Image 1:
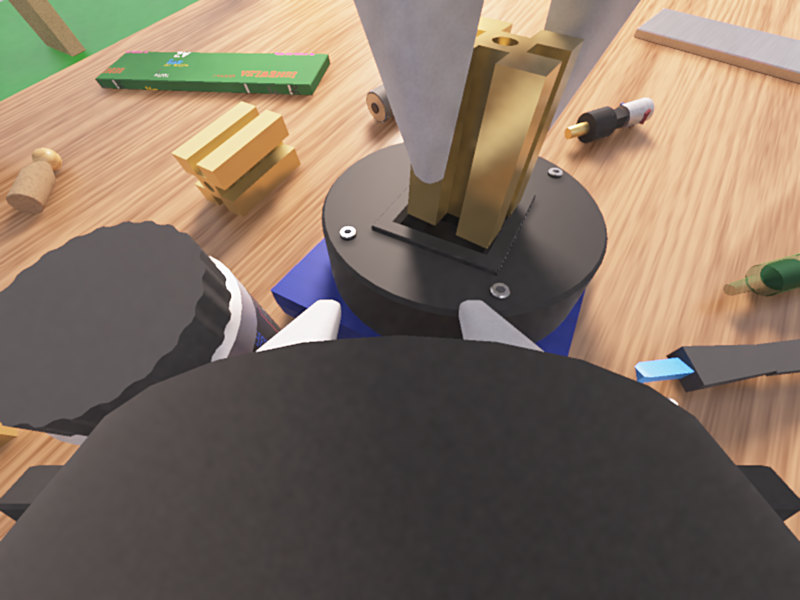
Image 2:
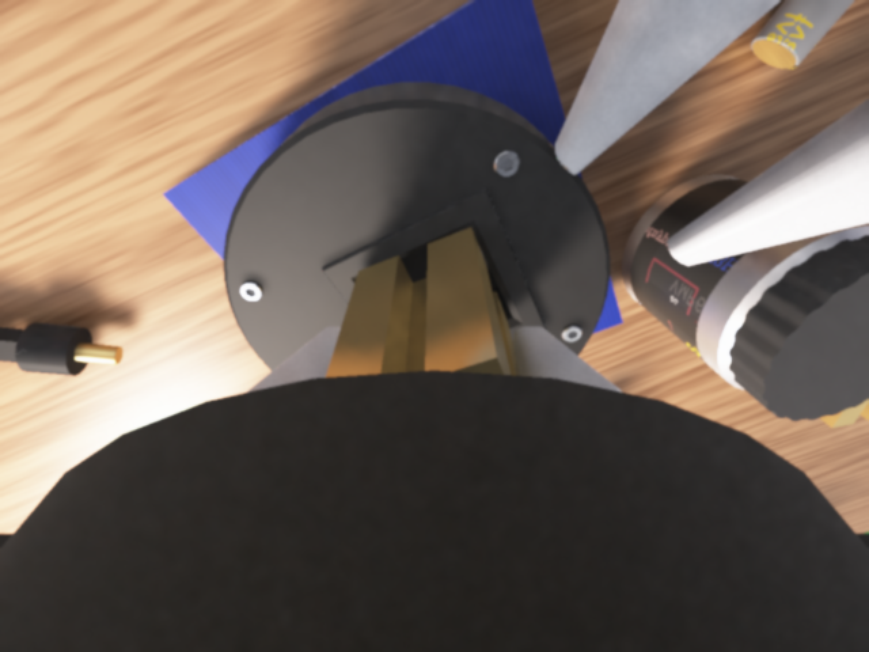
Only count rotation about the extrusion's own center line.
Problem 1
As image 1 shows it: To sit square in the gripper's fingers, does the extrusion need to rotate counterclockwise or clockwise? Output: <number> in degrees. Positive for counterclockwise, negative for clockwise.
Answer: -22
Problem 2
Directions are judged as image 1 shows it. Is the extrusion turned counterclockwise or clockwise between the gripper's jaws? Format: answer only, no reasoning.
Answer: Counterclockwise
